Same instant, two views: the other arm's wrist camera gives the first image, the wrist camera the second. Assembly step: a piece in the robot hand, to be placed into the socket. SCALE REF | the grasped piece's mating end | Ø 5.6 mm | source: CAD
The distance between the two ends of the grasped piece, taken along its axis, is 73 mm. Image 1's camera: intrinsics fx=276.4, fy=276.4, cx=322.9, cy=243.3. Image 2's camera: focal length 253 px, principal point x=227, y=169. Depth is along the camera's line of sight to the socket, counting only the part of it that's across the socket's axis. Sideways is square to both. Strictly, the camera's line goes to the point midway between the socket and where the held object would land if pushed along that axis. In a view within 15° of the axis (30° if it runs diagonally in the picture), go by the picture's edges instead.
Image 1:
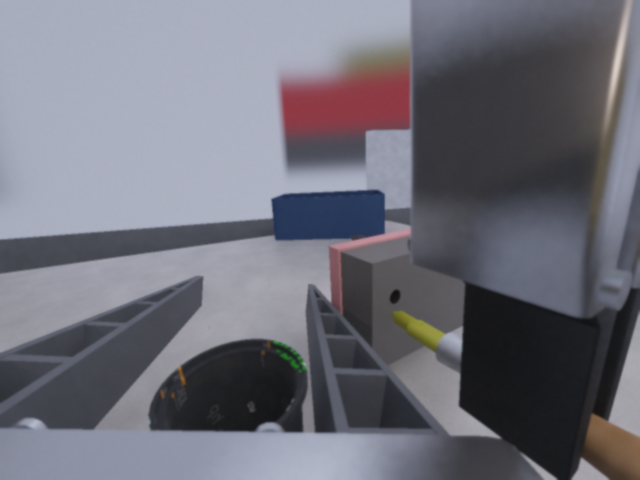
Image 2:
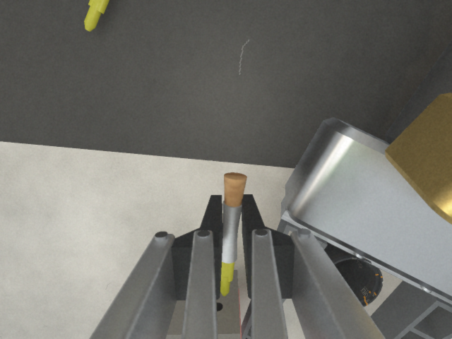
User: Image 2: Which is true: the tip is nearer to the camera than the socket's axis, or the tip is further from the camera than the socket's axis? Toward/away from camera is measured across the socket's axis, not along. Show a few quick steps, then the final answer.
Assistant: Image 2: tip at x=224, y=294, socket at x=217, y=306
Image 1: tip at x=394, y=314, socket at x=395, y=296
Let g be the gap along the axis, d the offset away from image 2's camera, and s the offset to the right in image 2
s ≈ 4.2 mm
In image 2 it looks 5.9 mm out along the axis: 0.72 g + 0.7 d - 0.01 s = 5.9
In image 1 it looks 6.6 mm across the axis (down is positive): 0.79 d + 0.61 s = 6.6
Solving: g = 3.3 mm, d = 5.1 mm
Answer: Further
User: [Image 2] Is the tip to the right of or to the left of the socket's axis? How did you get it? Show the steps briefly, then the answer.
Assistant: Tip at x=224, y=294, socket at x=217, y=306
Gap along the axis ≈ 3.5 mm
Pushed straight in, it lands at x=224, y=299
Its miss has a component of 7.4 px to the right
Scale that way ≈ 1.74 px/mm
Offset = 7.4 / 1.74 = 4.3 mm
Answer: Right
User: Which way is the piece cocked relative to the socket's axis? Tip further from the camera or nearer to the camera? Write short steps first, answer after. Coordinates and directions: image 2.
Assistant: If it were straight, the piece would be seen about 48° from end-on
It's seen about 46° from end-on
Its back end leans 48 - 46 = 2° nearer to the camera, so its tip points further from the camera
Answer: Further
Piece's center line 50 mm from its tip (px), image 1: x=530, y=399
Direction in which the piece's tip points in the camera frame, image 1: [-0.42, -0.18, 0.89]
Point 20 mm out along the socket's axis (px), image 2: x=215, y=276
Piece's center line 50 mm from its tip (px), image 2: x=231, y=218
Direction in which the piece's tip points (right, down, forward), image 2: [-0.08, 0.95, 0.30]
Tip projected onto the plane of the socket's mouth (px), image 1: x=388, y=311
